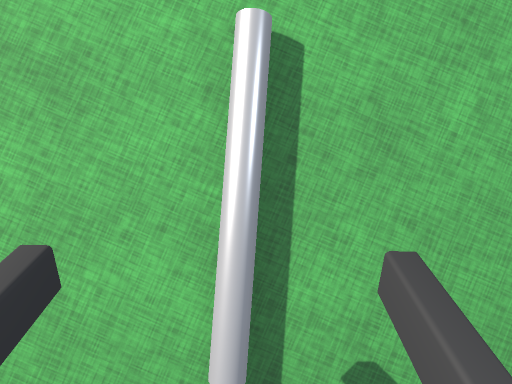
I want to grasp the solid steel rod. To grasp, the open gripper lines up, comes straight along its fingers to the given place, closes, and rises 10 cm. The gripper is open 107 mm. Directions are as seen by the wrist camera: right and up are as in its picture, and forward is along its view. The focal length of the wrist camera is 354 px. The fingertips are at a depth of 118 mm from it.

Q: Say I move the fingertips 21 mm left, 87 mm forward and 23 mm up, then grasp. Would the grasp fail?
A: No
